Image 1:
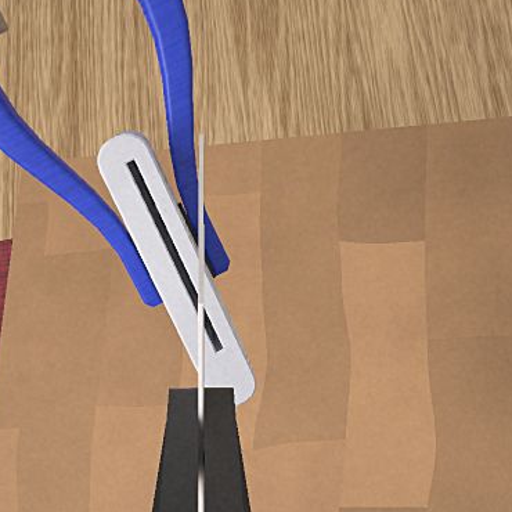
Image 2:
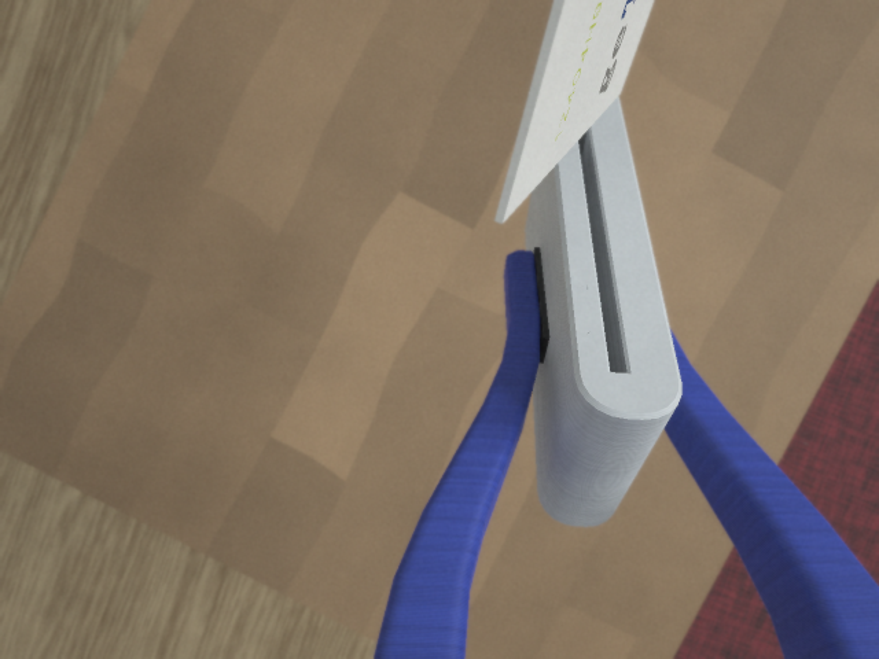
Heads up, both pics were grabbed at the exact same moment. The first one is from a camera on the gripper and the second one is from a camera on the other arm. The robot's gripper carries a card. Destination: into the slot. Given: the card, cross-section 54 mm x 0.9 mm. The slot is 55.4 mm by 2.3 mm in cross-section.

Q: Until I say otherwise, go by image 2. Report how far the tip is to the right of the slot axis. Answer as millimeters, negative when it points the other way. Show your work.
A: Tip at (571, 143), slot at (597, 227)
Gap along the axis ≈ 17.9 mm
Pushed straight in, it lands at (551, 240)
Its miss has a component of 42.5 px to the left
Scale that way ≈ 6.42 px/mm
Offset = 42.5 / 6.42 = 6.6 mm
Answer: -6.6

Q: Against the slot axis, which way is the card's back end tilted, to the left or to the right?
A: Right

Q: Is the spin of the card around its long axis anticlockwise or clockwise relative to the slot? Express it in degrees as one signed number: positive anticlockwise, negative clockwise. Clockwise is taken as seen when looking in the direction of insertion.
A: -24

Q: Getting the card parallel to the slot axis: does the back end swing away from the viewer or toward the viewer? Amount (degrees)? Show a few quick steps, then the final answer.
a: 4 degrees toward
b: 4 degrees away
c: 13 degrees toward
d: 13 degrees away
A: Tip at (571, 143)
10 mm back along its center line: (596, 68)
If it were straight, that would be at (586, 74)
The difference has a component of 10.1 px away from the viewer
At about 4.3 px/mm, that's 10.1 / 4.3 = 2.3 mm
Its back end leans asin(2.3 / 10) = 13° that way, so its tip points toward the viewer
Answer: c

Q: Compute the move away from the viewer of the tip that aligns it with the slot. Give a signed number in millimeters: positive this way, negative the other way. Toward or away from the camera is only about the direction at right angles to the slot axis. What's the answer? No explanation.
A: 5.2
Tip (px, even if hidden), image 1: (201, 245)
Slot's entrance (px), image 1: (177, 259)
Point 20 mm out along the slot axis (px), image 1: (179, 273)
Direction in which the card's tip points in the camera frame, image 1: [-0.02, -0.56, 0.83]
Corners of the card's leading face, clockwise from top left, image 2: (613, 95), (618, 96), (506, 220), (498, 217)
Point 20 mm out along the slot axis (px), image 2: (629, 117)
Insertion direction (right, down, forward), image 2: [-0.02, 0.62, 0.79]
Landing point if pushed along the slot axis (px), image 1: (197, 235)

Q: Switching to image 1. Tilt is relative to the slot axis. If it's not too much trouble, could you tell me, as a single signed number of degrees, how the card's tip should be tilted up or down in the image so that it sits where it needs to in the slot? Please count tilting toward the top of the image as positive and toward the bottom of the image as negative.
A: -14°

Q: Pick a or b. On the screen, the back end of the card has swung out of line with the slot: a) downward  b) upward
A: a
